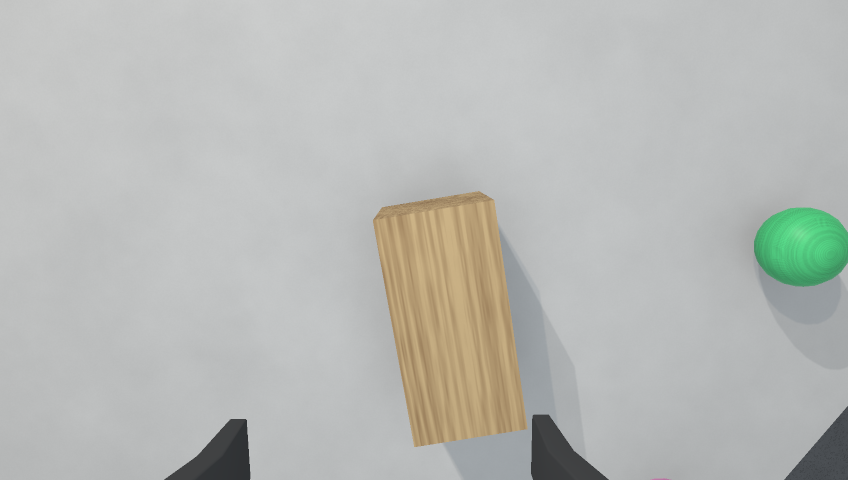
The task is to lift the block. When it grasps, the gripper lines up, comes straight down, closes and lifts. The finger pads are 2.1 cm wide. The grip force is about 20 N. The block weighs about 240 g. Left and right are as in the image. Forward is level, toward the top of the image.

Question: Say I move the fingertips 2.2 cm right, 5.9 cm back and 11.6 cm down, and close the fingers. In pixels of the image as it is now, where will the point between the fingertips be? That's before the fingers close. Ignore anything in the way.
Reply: (442, 431)

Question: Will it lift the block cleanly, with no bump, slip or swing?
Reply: No
